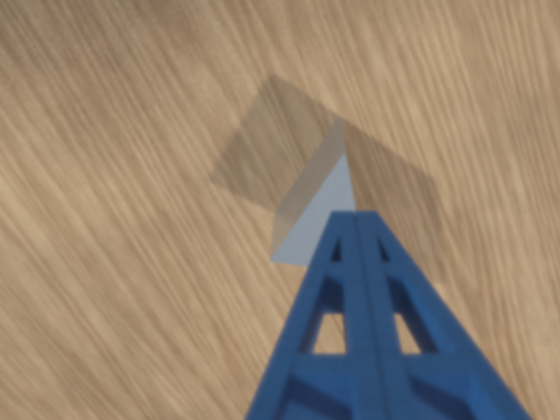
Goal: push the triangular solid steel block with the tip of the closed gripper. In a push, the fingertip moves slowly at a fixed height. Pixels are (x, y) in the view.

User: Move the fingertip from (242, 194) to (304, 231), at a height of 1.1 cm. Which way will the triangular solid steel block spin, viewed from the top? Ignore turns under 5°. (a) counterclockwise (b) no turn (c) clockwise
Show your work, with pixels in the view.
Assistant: In the view, it goes mostly right.
The center of mass is at (325, 207). Projected to the push's height, it's at (324, 198).
The push's line passes below the center of mass.
Pushing right, below the center of mass, turns it counterclockwise.
Answer: a
